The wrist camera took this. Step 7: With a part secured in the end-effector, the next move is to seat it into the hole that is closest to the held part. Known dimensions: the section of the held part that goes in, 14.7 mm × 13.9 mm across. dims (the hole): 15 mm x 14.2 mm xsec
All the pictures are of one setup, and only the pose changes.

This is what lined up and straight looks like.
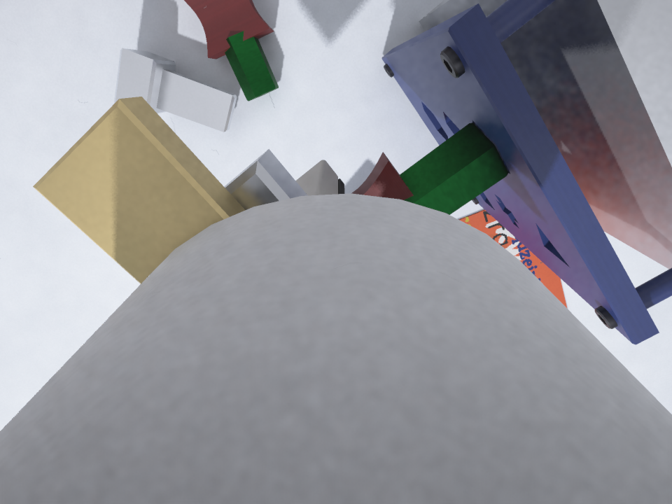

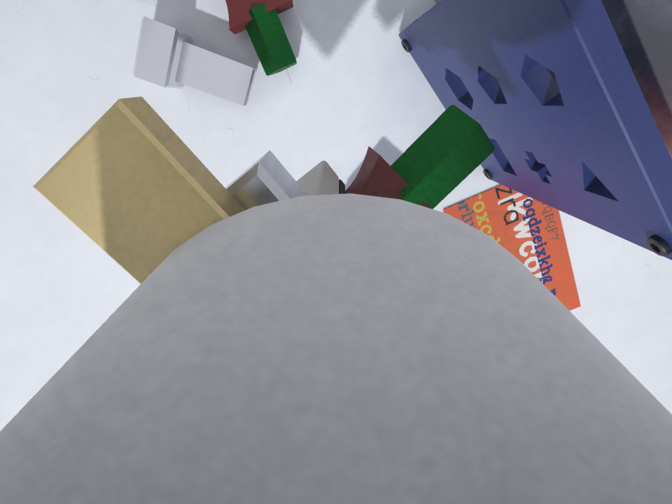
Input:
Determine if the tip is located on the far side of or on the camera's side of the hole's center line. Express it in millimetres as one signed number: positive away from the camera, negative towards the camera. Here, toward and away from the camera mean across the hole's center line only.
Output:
-4.0
